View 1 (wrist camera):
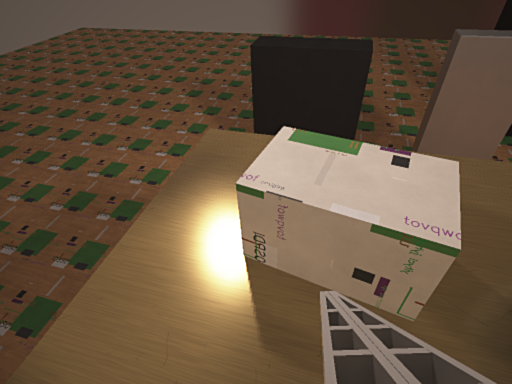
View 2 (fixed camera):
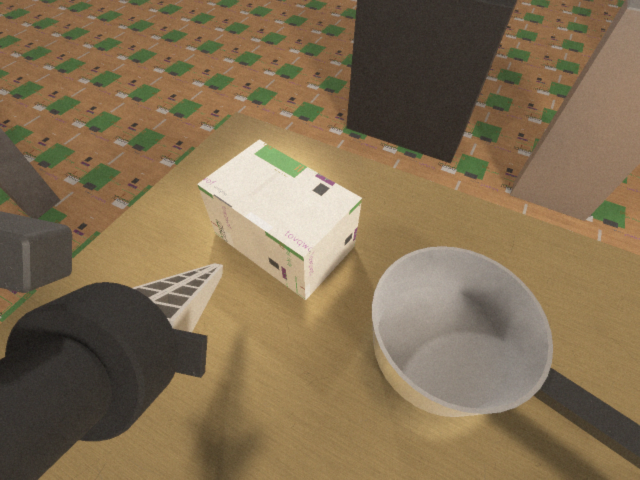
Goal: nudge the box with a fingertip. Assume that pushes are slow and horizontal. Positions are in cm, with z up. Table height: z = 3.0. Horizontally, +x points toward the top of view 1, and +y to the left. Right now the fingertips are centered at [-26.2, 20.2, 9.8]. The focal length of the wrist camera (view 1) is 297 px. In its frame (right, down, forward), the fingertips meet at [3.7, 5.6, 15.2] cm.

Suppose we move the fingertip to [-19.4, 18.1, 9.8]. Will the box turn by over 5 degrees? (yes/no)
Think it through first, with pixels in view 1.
The push goes from [327, 300] to [341, 207].
In view 1, it goes mostly up.
The center of mass is at [341, 212]. Projected to the push's height, it's at [346, 186].
The push's line passes through the center of mass.
Pushing up, through the center of mass, slides it with almost no turn.
Answer: no

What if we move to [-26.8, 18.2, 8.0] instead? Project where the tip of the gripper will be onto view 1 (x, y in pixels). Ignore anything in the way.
[364, 326]

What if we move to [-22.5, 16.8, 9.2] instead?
[371, 249]

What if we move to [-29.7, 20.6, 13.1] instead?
[346, 345]

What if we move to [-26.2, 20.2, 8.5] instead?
[324, 313]

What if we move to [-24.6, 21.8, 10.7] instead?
[294, 264]

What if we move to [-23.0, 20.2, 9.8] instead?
[317, 249]

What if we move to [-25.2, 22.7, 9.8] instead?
[279, 284]
